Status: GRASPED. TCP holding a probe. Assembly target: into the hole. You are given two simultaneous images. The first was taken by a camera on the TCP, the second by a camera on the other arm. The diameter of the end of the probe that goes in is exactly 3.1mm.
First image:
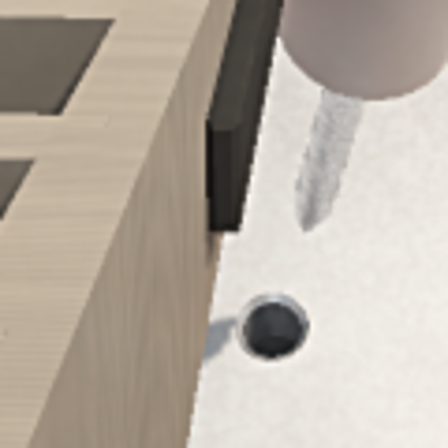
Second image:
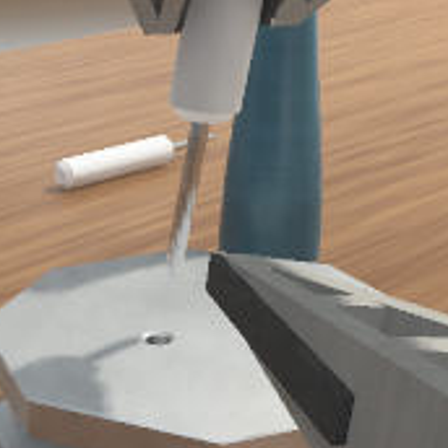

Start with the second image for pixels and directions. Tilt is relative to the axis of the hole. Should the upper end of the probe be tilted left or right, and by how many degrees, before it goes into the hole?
Left, 9 degrees
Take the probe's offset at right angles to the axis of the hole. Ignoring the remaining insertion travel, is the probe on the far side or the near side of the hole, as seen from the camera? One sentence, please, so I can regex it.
It is on the far side.
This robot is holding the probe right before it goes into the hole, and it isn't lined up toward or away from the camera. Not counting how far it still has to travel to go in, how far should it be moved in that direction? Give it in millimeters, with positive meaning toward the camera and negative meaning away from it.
+4.2 mm
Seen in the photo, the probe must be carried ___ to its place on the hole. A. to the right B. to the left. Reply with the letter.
B
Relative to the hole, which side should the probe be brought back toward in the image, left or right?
Left
